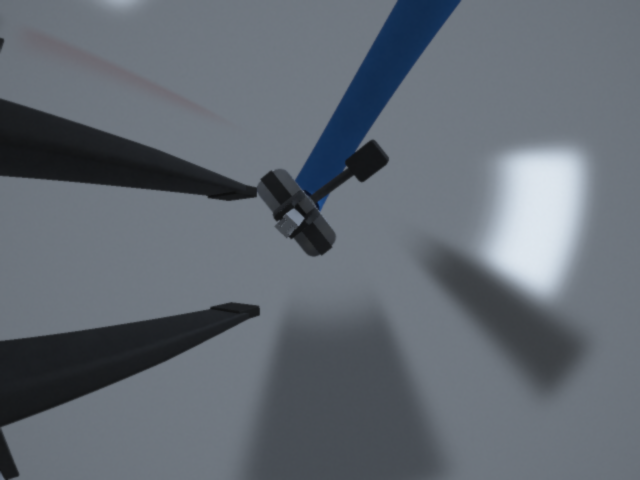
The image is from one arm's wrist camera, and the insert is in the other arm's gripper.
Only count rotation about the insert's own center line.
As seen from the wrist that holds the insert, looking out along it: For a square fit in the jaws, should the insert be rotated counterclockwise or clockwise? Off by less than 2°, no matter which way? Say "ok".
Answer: counterclockwise

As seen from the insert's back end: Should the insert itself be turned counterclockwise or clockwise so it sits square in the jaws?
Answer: counterclockwise
